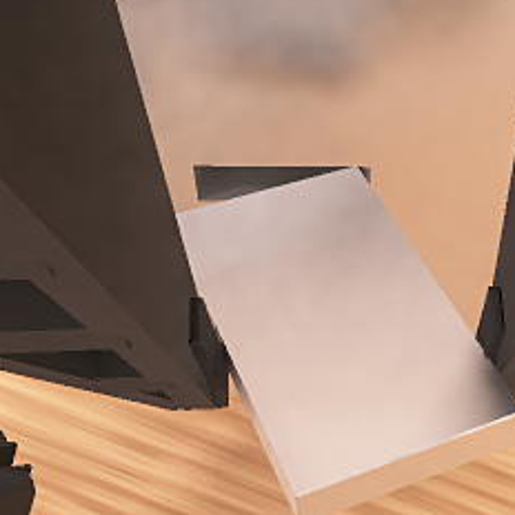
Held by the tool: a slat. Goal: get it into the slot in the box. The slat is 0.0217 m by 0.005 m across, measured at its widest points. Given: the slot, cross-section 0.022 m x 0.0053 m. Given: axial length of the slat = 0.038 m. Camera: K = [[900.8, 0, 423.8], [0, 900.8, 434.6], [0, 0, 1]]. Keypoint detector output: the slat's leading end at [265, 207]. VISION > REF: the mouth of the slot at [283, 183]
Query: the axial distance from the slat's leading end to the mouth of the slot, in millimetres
15.1 mm
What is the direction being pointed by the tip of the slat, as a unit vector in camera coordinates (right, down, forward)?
[-0.43, -0.73, 0.53]
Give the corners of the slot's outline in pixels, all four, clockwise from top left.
[192, 165], [370, 167], [369, 200], [198, 200]
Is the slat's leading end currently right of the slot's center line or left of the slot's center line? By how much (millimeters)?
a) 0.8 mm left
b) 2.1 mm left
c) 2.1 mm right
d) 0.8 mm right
b
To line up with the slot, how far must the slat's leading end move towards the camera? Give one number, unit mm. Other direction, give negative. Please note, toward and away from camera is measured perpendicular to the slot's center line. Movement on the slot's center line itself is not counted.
-8.4
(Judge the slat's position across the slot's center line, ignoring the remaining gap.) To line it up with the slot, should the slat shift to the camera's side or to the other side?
the other side
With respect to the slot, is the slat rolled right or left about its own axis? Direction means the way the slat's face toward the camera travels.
left
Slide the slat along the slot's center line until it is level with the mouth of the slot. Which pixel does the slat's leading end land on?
[267, 125]
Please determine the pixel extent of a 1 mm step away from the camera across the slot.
6.4
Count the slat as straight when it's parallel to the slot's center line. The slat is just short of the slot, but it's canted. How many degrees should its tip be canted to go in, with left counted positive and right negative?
-20°
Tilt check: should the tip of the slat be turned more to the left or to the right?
right
